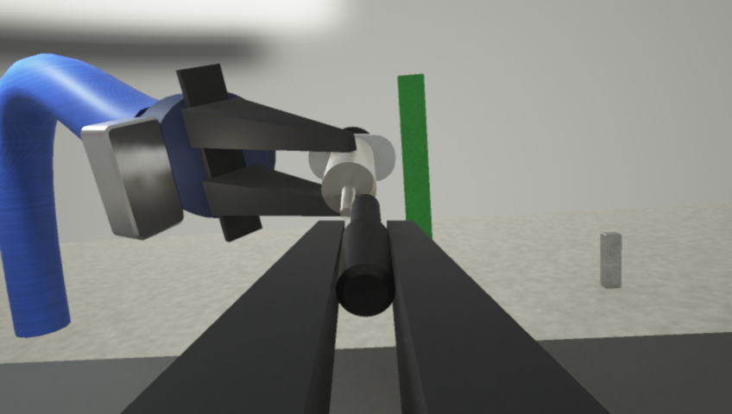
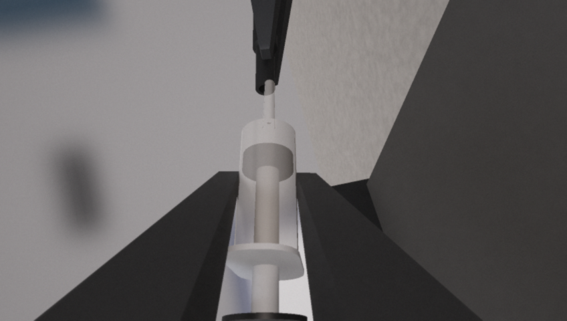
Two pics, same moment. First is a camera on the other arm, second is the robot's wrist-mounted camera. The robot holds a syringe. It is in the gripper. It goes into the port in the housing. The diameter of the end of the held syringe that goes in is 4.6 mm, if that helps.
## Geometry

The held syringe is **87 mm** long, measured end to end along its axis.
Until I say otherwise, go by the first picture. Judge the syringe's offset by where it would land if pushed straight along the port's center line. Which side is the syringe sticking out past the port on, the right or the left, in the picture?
left
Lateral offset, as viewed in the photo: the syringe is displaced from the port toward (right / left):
Left
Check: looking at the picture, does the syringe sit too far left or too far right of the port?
Too far left
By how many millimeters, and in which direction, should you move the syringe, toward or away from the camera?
3 mm toward the camera
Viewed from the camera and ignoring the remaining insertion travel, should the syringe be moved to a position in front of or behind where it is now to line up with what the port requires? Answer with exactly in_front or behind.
in_front
